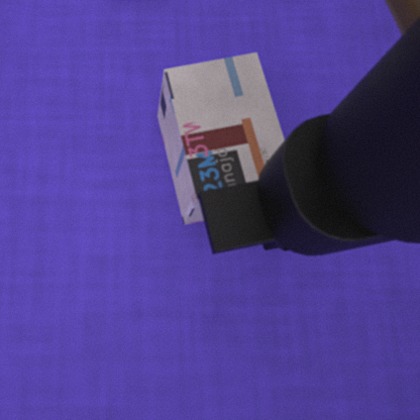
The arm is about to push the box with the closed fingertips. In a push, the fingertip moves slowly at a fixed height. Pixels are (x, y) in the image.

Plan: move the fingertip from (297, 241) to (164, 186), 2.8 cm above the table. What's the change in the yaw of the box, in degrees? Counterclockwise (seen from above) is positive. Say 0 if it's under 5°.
-29
